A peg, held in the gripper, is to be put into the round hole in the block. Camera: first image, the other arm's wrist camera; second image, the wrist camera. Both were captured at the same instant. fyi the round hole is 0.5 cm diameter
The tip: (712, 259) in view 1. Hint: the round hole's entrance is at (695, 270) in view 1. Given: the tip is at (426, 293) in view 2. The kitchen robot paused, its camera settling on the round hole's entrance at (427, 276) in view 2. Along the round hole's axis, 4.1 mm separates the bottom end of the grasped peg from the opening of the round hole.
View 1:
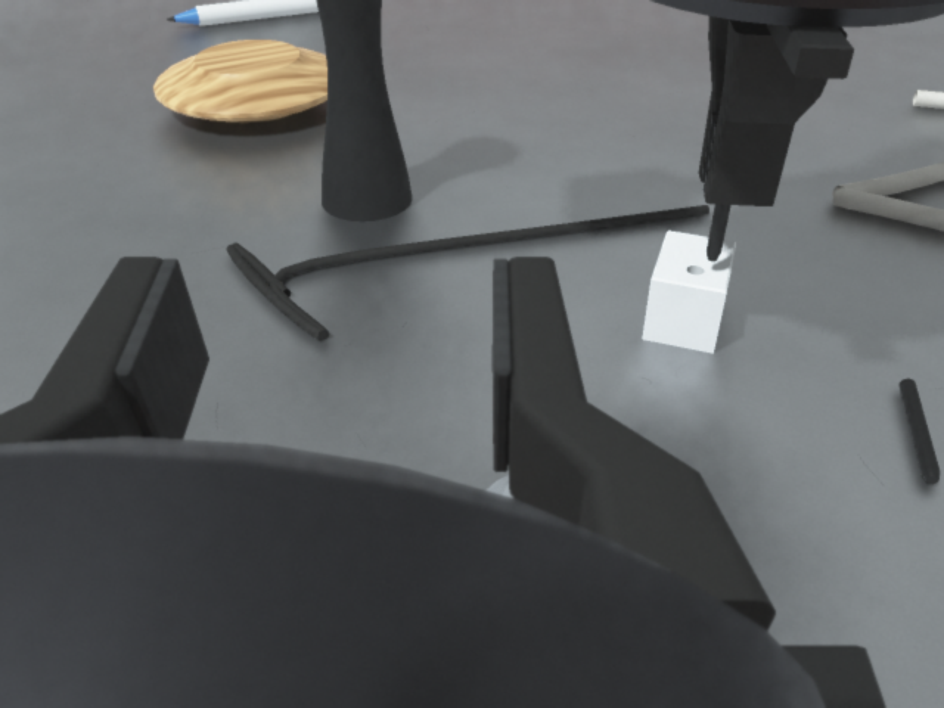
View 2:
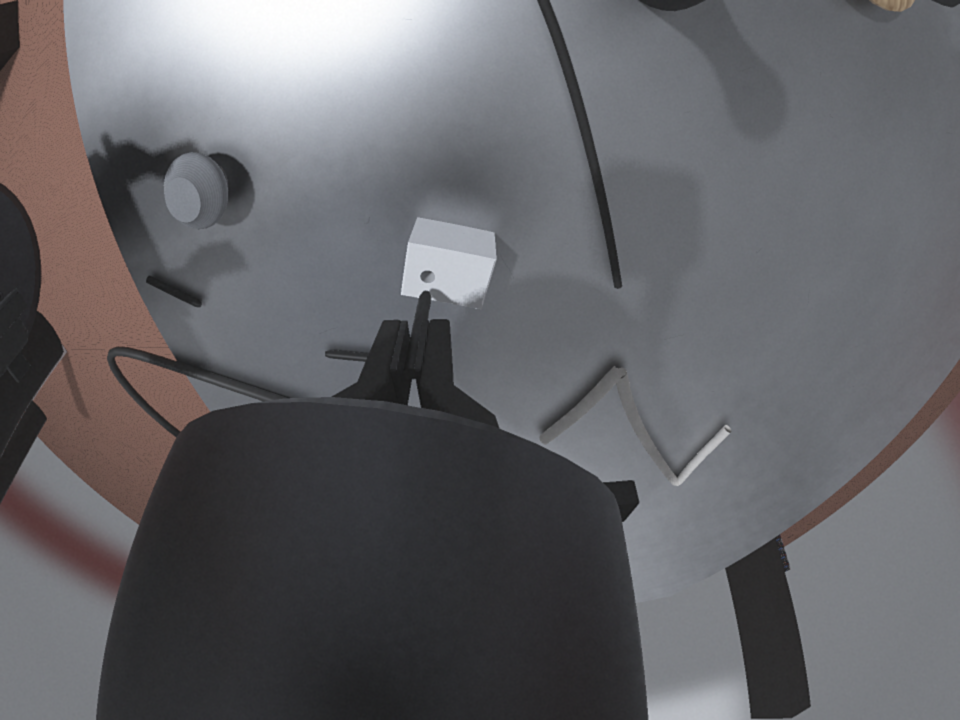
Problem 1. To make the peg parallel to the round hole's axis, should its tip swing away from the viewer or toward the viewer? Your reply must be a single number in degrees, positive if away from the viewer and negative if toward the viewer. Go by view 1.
0

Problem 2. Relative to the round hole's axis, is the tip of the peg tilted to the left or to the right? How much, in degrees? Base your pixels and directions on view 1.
0°

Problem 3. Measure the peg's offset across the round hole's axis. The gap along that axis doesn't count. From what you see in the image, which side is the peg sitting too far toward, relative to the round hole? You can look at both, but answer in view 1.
The right

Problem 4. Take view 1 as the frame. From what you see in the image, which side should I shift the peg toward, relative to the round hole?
The left
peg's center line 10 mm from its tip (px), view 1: (718, 227)
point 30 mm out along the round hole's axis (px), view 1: (713, 170)
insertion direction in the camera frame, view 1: [0.00, 0.79, 0.61]
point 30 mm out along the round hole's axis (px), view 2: (415, 336)
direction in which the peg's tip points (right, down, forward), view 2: [0.00, -0.70, 0.72]
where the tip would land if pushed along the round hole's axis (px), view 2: (427, 286)
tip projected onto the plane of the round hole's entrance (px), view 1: (709, 271)

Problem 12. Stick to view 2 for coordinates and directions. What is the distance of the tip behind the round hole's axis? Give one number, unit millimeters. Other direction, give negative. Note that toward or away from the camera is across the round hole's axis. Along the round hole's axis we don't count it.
+3.9

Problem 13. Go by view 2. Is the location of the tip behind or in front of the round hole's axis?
behind
